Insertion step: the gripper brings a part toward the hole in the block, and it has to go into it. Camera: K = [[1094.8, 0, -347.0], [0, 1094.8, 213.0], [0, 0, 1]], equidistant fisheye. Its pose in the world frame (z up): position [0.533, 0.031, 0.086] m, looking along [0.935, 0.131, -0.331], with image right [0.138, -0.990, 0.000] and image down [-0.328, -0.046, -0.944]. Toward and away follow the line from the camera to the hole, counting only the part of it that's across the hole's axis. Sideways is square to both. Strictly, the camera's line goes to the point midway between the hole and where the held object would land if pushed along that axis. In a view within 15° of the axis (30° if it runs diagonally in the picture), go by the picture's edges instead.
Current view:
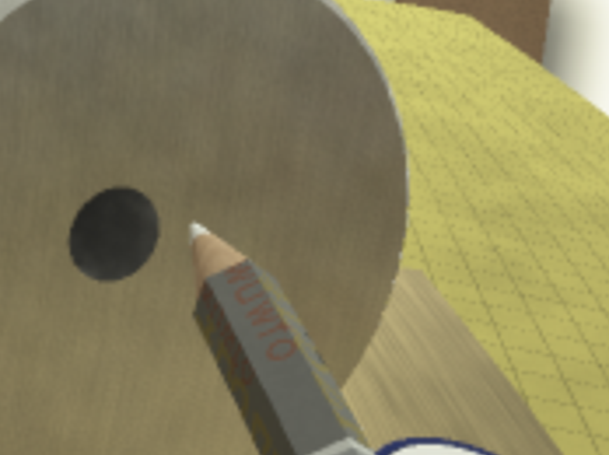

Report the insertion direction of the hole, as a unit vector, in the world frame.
[0.99, 0.14, 0.00]

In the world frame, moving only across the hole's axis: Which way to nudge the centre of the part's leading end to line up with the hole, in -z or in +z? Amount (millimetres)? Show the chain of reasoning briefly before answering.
Move down in the image ≈ 8.0 mm, along [-0.08, 0.57, -0.82]
Move away from the camera ≈ 5.6 mm, along [0.11, -0.81, -0.58]
z: 8.0 × -0.82 + 5.6 × -0.58 = -9.8 mm
Final answer: 9.8 mm -z

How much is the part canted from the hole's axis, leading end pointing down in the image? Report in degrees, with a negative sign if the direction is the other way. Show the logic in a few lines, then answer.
Leading end at [193, 226]
30 mm back along its center line: [286, 395]
If it were straight, that would be at [315, 326]
The difference has a component of 70.1 px down in the image
At about 9.48 px/mm, that's 70.1 / 9.48 = 7.4 mm
Its rear end leans asin(7.4 / 30) = 14° that way, so its leading end points up in the image
Final answer: -14
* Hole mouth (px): [114, 235]
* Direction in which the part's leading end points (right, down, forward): [0.02, -0.59, 0.81]
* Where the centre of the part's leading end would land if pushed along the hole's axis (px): [124, 171]
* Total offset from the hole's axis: 9.7 mm
